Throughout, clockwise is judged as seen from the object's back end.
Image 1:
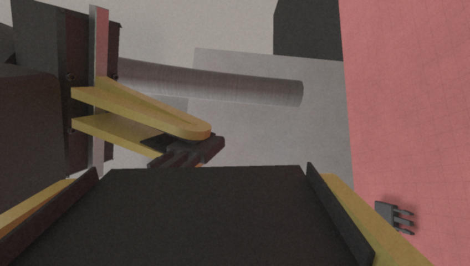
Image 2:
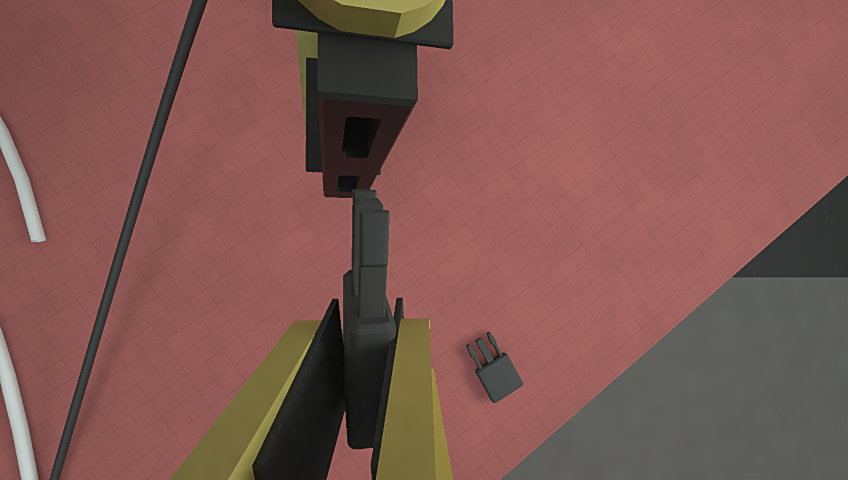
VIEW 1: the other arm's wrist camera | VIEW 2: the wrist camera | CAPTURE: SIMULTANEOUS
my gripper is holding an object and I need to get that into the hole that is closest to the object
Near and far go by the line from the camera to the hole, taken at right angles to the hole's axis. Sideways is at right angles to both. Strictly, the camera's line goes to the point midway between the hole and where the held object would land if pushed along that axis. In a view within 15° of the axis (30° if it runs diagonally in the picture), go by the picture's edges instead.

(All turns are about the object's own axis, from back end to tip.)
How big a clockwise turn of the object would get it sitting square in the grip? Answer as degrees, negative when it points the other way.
-14
